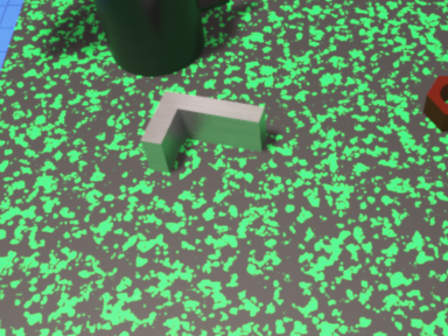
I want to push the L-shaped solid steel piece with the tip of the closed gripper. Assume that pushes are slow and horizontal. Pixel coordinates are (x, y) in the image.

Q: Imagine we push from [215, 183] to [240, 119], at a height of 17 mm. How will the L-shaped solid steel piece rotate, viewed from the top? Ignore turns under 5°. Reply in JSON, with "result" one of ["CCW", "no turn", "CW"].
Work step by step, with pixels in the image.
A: In the image, it goes mostly up.
The center of mass is at [198, 127].
The push's line passes right of the center of mass.
Pushing up, right of the center of mass, turns it counterclockwise.
Answer: {"result": "CCW"}
